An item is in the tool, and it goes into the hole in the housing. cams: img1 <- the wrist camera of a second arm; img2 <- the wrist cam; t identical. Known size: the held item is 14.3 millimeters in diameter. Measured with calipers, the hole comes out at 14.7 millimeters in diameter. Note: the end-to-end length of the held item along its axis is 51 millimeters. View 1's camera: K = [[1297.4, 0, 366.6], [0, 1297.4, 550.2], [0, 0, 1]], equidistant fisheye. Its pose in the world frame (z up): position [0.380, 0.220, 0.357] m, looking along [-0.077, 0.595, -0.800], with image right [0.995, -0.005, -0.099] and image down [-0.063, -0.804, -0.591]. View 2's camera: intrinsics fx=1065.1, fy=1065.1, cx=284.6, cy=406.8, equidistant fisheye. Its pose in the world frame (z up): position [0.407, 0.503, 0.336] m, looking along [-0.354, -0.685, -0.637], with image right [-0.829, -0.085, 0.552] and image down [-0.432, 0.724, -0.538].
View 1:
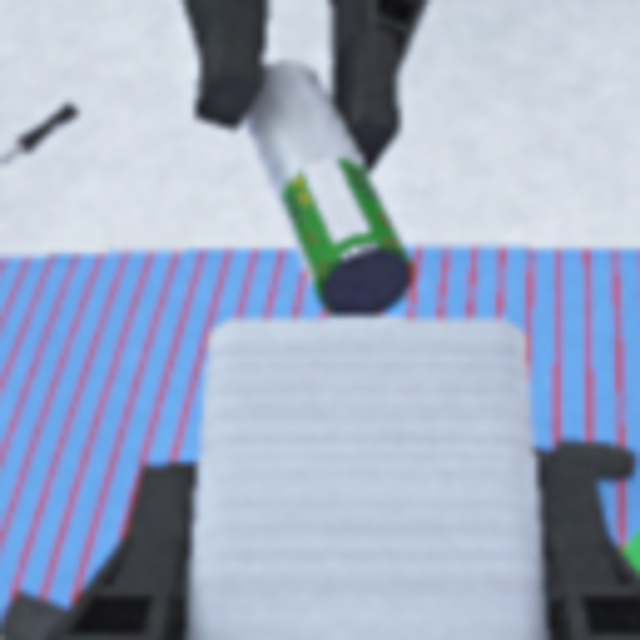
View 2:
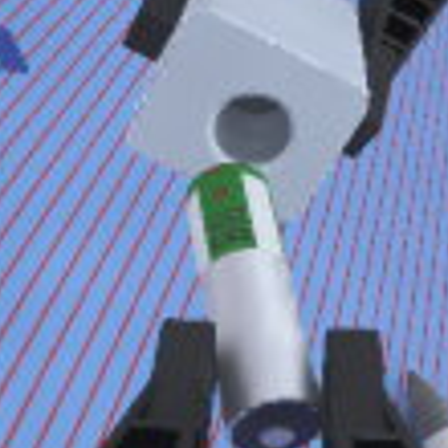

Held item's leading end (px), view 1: (366, 285)
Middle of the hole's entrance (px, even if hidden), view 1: (349, 403)
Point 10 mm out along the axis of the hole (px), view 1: (349, 341)
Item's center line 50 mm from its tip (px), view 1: (279, 94)
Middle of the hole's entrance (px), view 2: (252, 133)
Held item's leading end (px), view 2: (227, 192)
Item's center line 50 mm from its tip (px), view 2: (276, 430)
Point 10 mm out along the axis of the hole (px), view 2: (249, 156)
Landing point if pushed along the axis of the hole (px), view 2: (235, 139)
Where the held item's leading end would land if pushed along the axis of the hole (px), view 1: (366, 415)
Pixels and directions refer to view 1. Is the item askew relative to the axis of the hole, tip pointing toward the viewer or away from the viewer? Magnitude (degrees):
Toward, 8 degrees
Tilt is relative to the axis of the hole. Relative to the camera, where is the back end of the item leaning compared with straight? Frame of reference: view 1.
Away from the camera
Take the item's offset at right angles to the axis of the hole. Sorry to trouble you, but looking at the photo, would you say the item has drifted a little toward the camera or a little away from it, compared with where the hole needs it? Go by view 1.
away
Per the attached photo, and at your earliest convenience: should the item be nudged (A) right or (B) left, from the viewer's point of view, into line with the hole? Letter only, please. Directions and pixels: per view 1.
B
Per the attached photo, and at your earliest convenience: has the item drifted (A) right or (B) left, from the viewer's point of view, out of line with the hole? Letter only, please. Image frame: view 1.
A
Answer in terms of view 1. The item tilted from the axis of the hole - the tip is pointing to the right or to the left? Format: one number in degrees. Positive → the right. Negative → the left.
+17
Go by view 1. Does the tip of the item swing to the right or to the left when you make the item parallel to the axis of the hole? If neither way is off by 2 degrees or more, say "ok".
Left
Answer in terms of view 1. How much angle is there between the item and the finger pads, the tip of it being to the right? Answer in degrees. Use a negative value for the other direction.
+12
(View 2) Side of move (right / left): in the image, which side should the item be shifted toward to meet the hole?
Right
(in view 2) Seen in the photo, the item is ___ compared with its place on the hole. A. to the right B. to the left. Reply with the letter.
B
